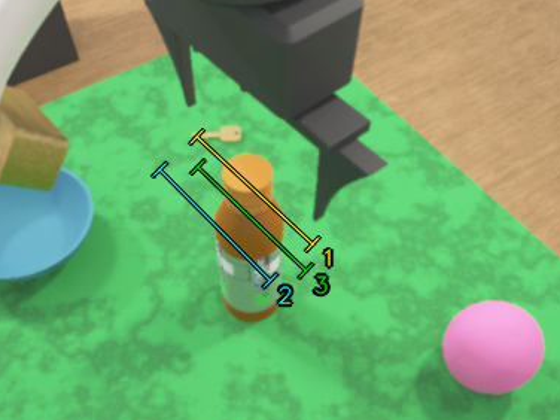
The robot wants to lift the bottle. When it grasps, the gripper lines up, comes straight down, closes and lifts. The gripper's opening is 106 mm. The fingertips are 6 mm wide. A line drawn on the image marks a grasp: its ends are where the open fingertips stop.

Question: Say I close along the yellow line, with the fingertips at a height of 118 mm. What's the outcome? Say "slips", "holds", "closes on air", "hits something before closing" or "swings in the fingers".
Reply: holds
